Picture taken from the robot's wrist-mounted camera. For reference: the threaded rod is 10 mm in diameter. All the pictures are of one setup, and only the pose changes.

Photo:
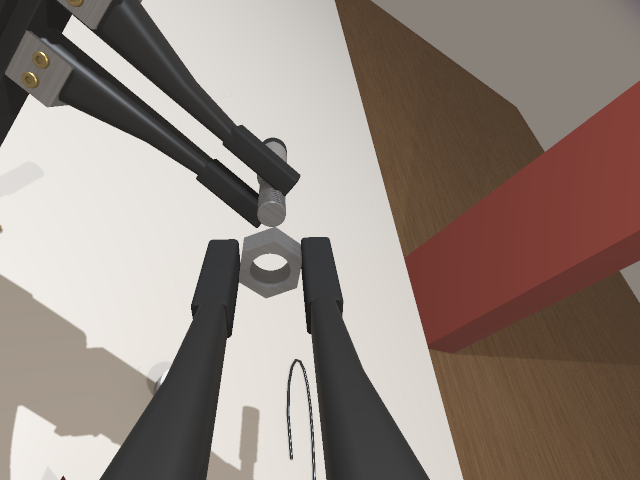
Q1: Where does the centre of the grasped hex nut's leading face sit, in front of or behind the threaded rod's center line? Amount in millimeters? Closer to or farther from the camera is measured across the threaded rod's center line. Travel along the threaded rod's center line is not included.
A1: 0.0 mm
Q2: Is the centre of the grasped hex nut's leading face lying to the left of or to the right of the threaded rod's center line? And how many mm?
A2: 0.0 mm
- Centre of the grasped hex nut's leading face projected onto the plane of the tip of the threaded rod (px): (271,214)
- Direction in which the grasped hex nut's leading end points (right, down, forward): [-0.09, -0.49, 0.87]

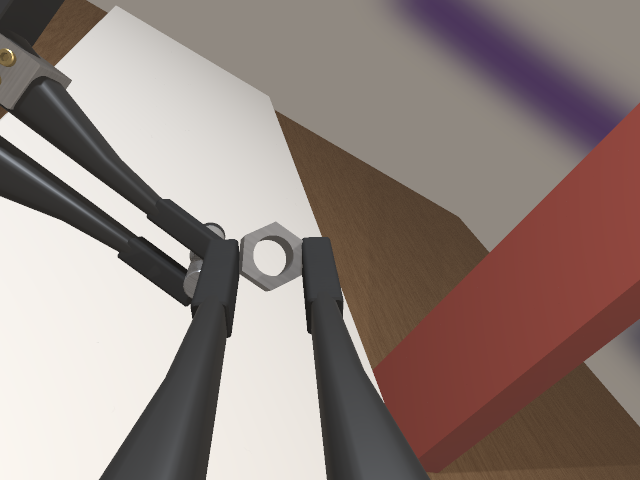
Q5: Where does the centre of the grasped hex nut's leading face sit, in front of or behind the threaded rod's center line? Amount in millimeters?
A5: 11.8 mm in front
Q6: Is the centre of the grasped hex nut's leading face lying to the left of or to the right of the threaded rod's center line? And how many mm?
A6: 19.6 mm right
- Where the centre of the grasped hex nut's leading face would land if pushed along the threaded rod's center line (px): (264,248)
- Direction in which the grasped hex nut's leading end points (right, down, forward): [-0.31, 0.15, 0.94]

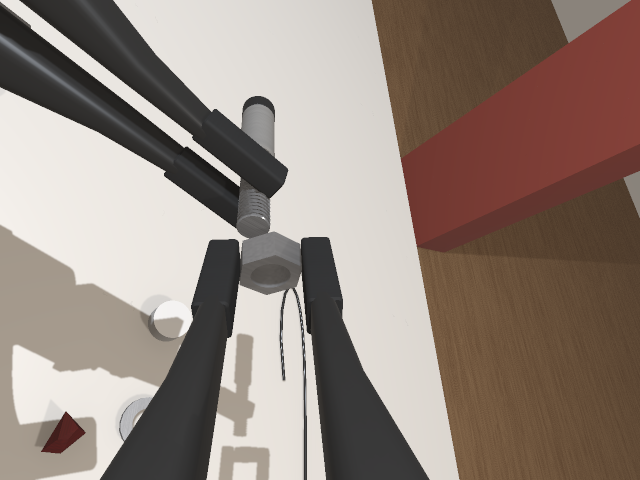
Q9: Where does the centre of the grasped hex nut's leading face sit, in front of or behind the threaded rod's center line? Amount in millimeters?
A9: 2.7 mm behind
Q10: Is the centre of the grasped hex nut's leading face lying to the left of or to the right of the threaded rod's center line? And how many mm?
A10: 4.8 mm right
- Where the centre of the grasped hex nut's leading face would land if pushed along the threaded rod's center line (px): (269,234)
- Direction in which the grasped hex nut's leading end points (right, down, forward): [-0.11, -0.76, 0.64]
